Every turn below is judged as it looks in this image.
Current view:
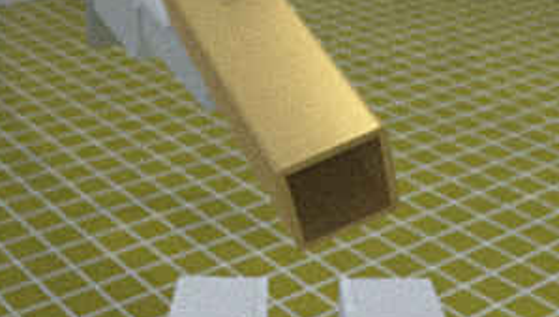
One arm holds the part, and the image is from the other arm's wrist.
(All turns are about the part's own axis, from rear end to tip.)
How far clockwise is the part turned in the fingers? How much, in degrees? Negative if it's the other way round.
-21.4
